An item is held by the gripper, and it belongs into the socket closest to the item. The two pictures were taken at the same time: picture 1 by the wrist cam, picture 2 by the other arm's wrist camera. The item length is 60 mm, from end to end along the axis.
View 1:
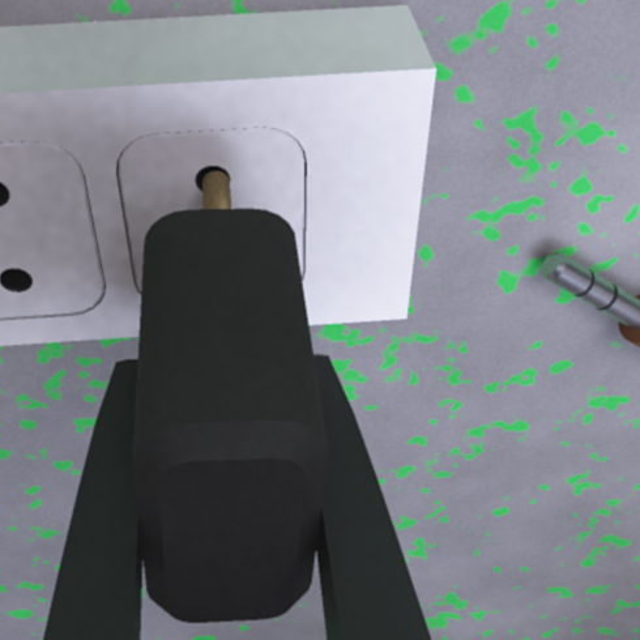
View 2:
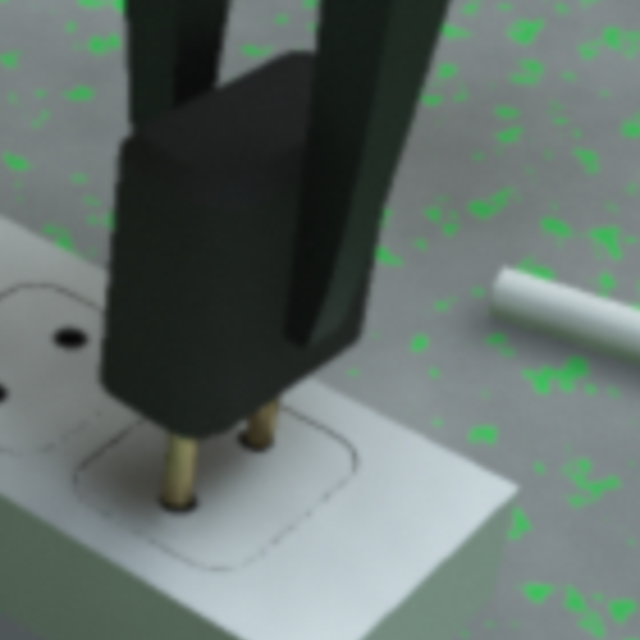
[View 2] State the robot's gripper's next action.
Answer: Turn the item 3.1° counterclockwise, as seen from its rear end. Then slide it straight in.

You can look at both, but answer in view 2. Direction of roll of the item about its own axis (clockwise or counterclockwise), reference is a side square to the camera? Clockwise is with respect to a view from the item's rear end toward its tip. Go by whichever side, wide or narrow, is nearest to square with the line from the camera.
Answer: clockwise
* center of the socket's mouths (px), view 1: (216,225)
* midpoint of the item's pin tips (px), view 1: (216,225)
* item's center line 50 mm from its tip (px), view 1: (228,475)
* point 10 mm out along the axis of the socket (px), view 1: (218,264)
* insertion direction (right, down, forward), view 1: [-0.07, -0.65, 0.76]
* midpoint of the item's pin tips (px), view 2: (218,468)
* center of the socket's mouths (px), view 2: (217,469)
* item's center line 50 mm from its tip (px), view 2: (257,177)
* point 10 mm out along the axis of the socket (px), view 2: (225,416)
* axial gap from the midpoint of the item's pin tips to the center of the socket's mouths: 0 mm
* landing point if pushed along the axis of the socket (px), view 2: (218,469)
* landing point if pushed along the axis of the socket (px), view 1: (216,225)
